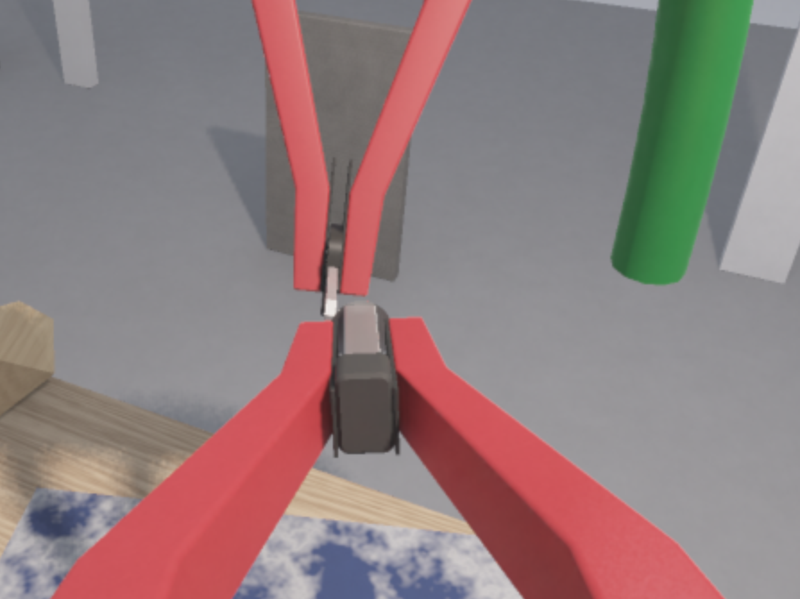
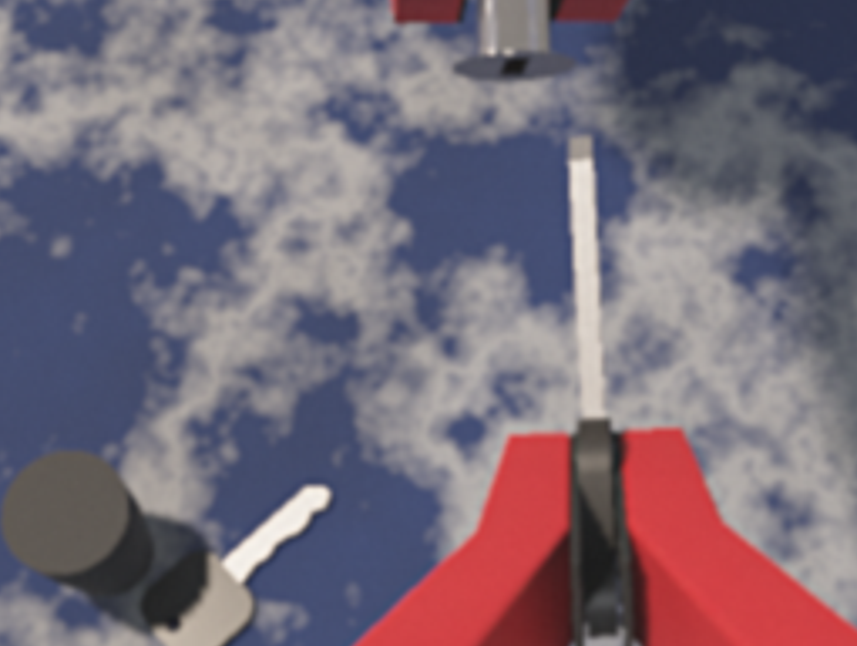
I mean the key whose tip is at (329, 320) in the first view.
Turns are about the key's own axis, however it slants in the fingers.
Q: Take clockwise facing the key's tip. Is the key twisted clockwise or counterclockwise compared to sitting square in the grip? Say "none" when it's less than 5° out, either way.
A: none
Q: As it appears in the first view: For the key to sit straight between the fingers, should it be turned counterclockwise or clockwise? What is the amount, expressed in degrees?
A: Counterclockwise, 2°
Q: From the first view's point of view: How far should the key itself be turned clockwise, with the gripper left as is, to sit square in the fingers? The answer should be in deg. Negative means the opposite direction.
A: -2
